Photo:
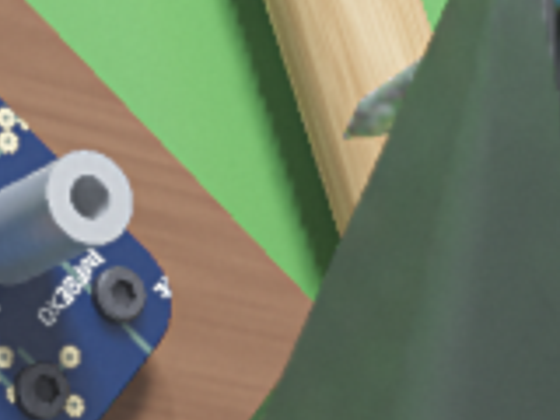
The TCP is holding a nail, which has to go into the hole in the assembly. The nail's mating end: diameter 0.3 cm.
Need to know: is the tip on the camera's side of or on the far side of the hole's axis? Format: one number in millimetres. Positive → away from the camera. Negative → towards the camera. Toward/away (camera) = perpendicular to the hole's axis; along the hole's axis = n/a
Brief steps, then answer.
Tip at (345, 136), hole at (90, 197)
Gap along the axis ≈ 22.0 mm
Pushed straight in, it lands at (184, 212)
Its miss has a component of 78.0 px away from the camera
Scale that way ≈ 11.03 px/mm
Offset = 78.0 / 11.03 = 7.1 mm
So: 7.1

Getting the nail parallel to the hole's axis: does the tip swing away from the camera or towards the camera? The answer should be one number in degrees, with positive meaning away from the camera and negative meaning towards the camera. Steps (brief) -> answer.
Tip at (345, 136)
10 mm back along its center line: (410, 91)
If it were straight, that would be at (428, 97)
The difference has a component of 12.0 px towards the camera
At about 11.17 px/mm, that's 12.0 / 11.17 = 1.1 mm
Its tail end leans asin(1.1 / 10) = 6° that way, so its tip points away from the camera
So: -6

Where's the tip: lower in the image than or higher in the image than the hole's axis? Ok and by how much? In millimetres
Lower, 4.2 mm
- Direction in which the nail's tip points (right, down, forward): [-0.50, 0.34, 0.79]
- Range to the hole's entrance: 20.5 cm
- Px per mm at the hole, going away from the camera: 11.3
